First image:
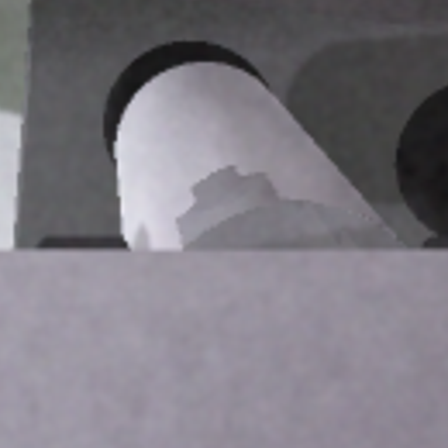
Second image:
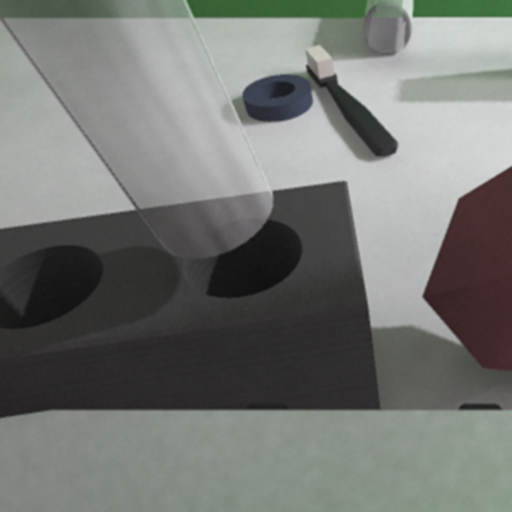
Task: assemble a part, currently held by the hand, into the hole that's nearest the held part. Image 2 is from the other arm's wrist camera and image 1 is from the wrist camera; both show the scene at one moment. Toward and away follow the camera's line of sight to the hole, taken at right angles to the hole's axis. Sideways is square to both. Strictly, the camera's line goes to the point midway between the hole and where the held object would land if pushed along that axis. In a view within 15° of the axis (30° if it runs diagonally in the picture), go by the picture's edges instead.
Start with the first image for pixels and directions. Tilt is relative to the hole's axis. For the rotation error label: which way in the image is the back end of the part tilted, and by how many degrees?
Right, 9°

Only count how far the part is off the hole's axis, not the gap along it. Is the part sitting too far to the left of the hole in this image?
No

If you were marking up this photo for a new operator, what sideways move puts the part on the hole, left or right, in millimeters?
Left, 2.9 mm

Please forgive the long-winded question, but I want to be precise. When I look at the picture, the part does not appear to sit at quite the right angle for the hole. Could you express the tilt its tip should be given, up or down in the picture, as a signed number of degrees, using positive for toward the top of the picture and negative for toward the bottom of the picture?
+3°
